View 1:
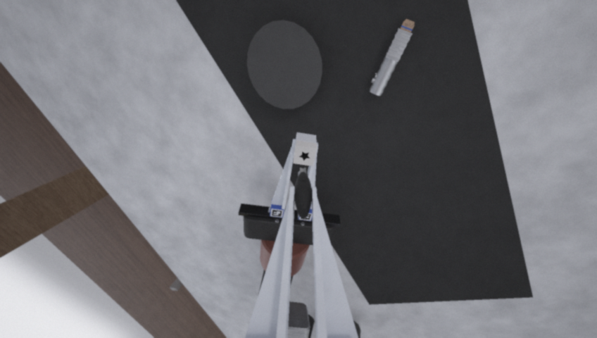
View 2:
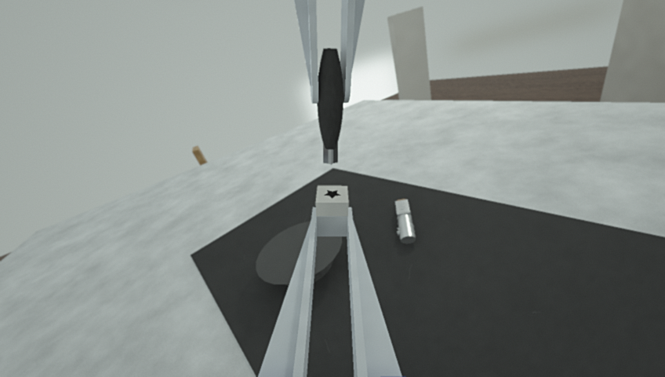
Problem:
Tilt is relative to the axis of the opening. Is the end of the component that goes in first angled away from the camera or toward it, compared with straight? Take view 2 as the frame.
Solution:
toward

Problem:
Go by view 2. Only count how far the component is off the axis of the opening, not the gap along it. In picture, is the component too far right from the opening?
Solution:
No

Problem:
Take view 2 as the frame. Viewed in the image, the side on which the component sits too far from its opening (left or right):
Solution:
Left

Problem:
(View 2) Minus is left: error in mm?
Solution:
-1.3 mm
